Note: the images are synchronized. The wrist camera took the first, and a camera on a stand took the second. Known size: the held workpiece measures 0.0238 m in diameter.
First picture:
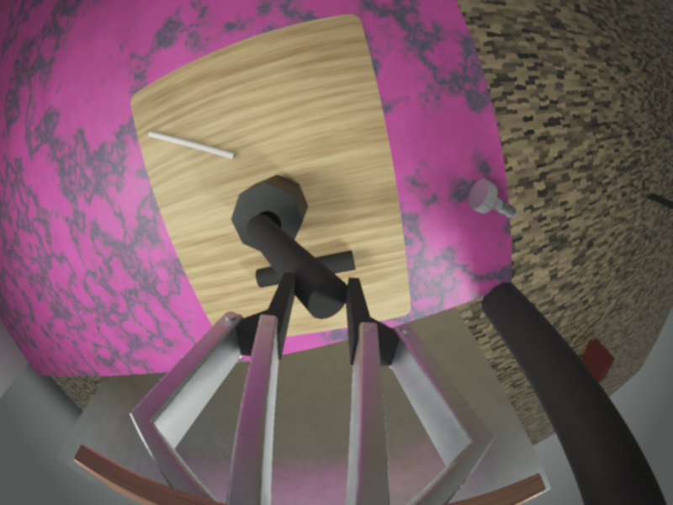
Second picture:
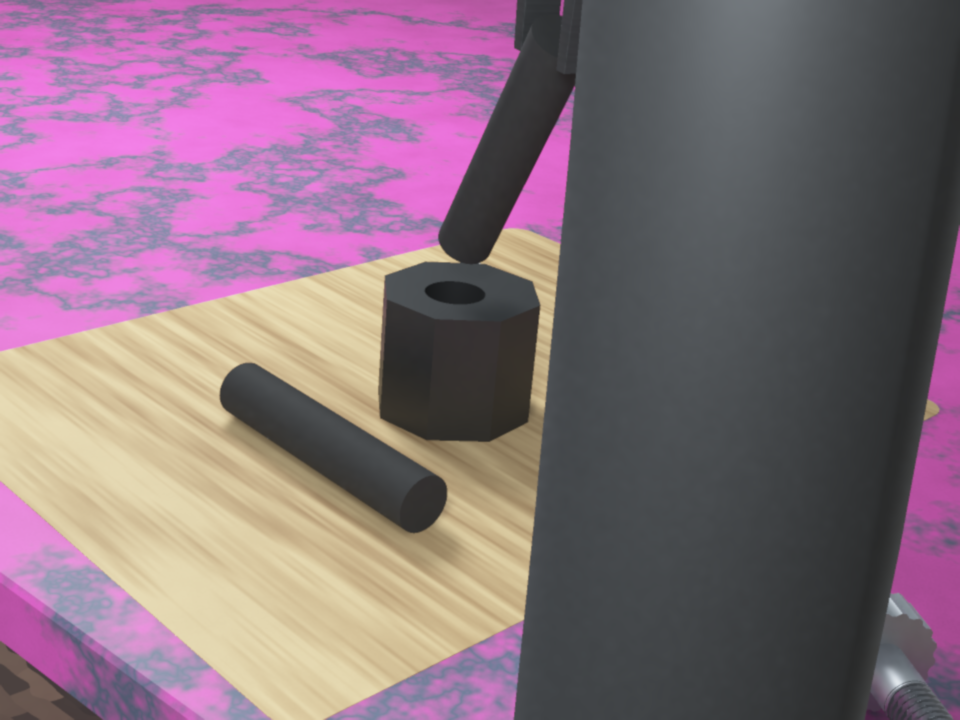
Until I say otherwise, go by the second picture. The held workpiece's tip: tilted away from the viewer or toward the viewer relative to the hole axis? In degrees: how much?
28 deg away
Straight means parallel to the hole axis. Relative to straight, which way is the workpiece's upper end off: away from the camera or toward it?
Its upper end is off toward the camera.
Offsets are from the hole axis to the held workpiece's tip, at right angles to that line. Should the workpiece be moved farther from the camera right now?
No
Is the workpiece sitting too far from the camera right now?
Yes
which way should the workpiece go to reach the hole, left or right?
left
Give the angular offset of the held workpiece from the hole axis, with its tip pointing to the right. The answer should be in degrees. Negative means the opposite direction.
-14
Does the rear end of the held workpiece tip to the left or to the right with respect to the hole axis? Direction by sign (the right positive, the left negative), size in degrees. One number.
+14
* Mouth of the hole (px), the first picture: (267, 224)
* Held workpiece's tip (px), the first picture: (259, 227)
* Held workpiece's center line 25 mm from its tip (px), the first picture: (268, 237)
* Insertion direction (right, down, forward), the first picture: [-0.01, -0.41, 0.91]
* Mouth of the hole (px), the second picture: (455, 292)
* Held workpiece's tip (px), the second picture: (464, 242)
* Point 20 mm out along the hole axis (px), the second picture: (458, 248)
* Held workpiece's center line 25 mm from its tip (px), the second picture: (483, 203)
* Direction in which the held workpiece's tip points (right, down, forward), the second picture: [-0.31, 0.56, 0.77]
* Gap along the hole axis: 21.8 mm
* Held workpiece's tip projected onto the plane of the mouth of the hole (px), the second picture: (461, 289)
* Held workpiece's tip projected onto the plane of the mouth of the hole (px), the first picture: (265, 220)
